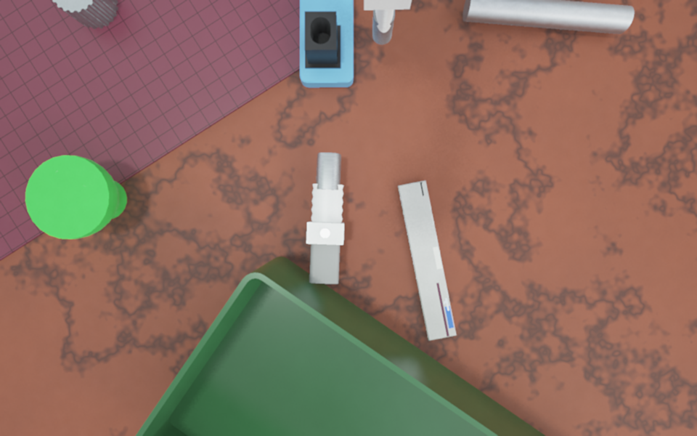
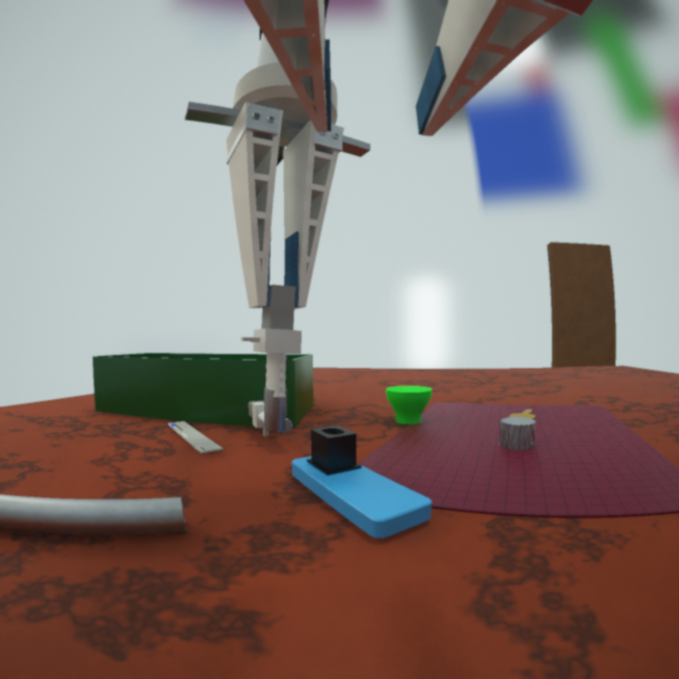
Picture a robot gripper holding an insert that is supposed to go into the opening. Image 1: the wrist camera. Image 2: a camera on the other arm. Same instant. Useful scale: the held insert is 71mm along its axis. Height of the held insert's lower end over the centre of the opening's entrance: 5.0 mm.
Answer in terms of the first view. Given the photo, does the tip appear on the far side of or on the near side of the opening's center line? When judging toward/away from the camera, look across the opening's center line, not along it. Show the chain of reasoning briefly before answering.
The first view: tip at (382, 32), opening at (320, 30)
The second view: tip at (274, 427), opening at (333, 431)
Let g be the gap along the axis, d the offset away from the first view's camera, and s the offset to the right in the first view
s ≈ 32.3 mm
In the first view it looks -4.9 mm out along the axis: 0.45 g + 0.88 d - 0.15 s = -4.9
In the second view it looks 1.5 mm out along the axis: 0.97 g - 0.23 d - 0.12 s = 1.5
Solving: g = 4.9 mm, d = -2.6 mm
Answer: near side

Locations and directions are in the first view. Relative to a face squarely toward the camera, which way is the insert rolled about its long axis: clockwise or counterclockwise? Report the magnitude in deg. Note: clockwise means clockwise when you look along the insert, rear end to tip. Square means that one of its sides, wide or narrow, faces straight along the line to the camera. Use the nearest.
counterclockwise, 6°

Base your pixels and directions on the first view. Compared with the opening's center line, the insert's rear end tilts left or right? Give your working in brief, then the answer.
Tip at (382, 32)
20 mm back along its center line: (384, 10)
If it were straight, that would be at (386, 10)
The difference has a component of 1.8 px left
At about 2.15 px/mm, that's 1.8 / 2.15 = 0.8 mm
Its rear end leans asin(0.8 / 20) = 2° that way, so its tip points right
Answer: left
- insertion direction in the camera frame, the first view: [0.00, 0.00, 1.00]
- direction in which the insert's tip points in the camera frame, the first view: [0.04, 0.00, 1.00]
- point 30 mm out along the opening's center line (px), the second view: (332, 376)
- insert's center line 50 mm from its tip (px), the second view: (277, 329)
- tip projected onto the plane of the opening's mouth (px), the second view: (275, 437)
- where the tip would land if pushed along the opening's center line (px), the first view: (381, 36)

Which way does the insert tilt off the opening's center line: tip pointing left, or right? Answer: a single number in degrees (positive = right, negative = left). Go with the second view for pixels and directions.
-2

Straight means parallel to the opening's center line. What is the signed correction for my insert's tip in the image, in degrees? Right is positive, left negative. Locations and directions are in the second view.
2°
